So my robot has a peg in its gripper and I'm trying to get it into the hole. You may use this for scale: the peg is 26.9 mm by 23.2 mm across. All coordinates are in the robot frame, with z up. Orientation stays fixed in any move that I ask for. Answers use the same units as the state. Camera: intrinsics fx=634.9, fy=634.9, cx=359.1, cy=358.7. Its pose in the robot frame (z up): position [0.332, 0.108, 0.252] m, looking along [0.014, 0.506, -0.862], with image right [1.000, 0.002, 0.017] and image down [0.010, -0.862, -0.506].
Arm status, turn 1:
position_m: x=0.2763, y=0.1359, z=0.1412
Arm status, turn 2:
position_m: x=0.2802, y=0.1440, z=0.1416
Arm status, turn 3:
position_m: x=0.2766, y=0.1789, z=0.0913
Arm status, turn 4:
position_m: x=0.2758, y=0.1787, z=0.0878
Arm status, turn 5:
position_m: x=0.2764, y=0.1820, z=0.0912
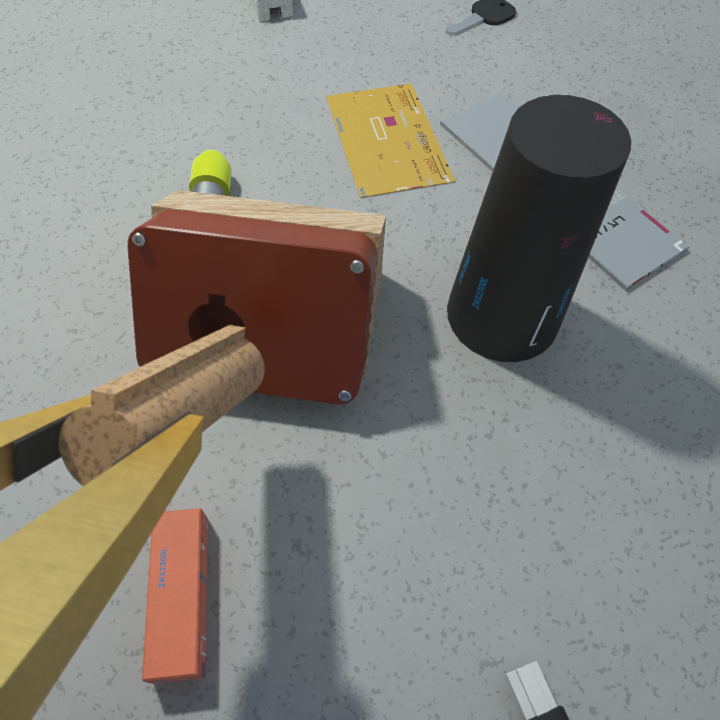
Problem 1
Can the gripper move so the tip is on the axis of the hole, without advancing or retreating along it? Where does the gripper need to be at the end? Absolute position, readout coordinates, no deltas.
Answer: x=0.2622, y=0.1847, z=0.0922
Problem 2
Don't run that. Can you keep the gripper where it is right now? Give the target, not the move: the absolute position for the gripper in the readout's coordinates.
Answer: x=0.2764, y=0.1820, z=0.0912
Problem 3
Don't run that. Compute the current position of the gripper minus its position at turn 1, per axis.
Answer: x=0.0001, y=0.0461, z=-0.0500
